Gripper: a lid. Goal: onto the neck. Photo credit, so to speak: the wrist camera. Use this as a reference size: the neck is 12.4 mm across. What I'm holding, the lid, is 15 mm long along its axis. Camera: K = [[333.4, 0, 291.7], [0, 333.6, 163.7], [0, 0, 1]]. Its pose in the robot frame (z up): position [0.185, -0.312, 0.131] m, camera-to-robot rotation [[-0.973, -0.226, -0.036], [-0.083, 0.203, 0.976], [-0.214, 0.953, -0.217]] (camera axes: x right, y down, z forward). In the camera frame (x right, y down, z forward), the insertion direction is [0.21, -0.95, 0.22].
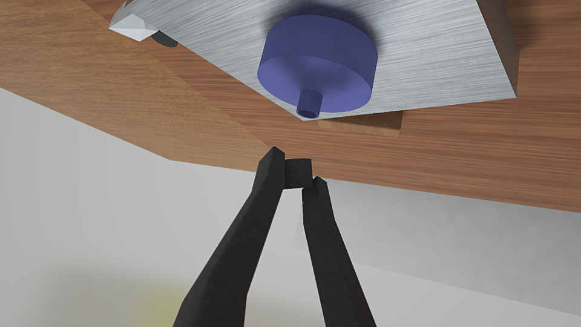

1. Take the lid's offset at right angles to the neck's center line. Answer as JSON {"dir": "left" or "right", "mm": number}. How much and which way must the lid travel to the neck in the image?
{"dir": "right", "mm": 2}

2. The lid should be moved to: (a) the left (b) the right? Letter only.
b

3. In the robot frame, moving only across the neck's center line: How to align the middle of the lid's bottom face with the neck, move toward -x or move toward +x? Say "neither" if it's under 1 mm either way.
-x

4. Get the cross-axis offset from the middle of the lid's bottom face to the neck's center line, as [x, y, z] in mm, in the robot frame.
[-1.7, -2.9, 0.0]

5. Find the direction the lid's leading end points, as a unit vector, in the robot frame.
[0.30, -0.12, -0.95]

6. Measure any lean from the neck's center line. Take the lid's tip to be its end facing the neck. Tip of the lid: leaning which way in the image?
Left

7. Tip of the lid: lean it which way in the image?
Right

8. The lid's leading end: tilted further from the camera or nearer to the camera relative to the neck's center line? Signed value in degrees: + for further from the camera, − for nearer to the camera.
-8

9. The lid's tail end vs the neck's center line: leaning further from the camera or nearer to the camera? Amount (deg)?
8 degrees further
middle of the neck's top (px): [307, 114]
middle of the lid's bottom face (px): [293, 160]
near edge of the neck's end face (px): [308, 109]
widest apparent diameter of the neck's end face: 23 px
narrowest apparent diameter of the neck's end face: 9 px
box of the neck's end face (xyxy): [296, 109, 318, 118]
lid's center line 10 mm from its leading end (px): [295, 179]
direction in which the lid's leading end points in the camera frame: [-0.08, -0.99, 0.08]
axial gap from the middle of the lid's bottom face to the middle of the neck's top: 25 mm
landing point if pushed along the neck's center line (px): [303, 115]
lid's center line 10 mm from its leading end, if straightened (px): [289, 178]
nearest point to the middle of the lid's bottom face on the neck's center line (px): [297, 159]
